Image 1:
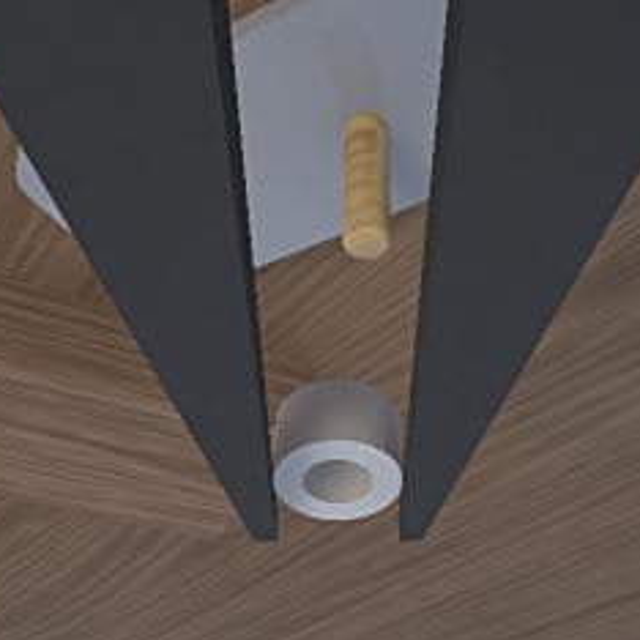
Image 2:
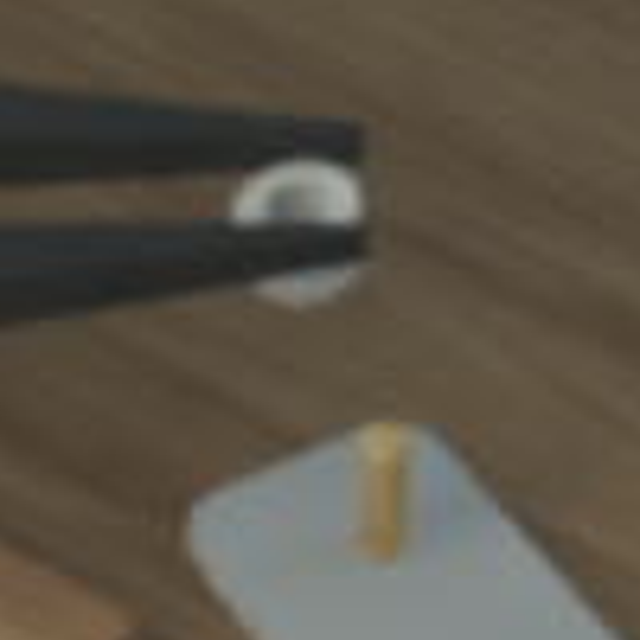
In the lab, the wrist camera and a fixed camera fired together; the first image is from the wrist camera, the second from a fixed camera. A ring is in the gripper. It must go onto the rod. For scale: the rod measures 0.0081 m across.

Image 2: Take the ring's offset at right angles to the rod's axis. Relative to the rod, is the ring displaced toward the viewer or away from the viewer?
Toward the viewer

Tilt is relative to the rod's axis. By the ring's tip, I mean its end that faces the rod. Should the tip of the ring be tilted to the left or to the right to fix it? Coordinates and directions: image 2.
The tip should be tilted to the left.

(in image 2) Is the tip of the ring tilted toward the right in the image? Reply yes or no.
yes
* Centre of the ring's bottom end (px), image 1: [338, 421]
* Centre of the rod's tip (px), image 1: [367, 245]
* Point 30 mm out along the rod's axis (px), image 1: [368, 400]
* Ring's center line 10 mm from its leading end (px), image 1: [337, 476]
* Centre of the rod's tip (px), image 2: [385, 438]
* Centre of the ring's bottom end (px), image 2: [307, 261]
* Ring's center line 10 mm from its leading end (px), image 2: [296, 210]
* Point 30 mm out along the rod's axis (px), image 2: [391, 297]
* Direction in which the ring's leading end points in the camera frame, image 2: [0.16, 0.61, 0.78]
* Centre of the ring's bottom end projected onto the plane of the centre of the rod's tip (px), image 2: [304, 461]
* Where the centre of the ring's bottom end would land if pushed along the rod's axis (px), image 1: [338, 191]
